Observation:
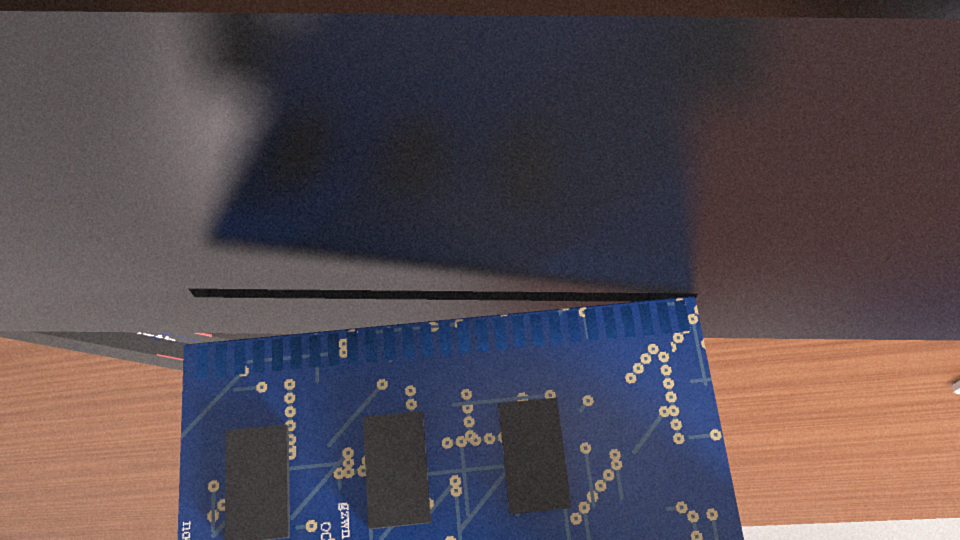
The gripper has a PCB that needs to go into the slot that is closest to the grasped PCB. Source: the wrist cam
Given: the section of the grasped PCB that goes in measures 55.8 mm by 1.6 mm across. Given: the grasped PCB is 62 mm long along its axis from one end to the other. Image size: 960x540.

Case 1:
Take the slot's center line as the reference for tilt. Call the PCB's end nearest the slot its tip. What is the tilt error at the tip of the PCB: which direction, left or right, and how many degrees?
Left, 7°

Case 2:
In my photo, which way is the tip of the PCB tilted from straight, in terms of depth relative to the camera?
Toward the camera

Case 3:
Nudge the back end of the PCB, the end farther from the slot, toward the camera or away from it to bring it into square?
Toward the camera

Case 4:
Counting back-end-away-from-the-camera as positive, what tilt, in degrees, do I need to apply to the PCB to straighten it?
-5 degrees
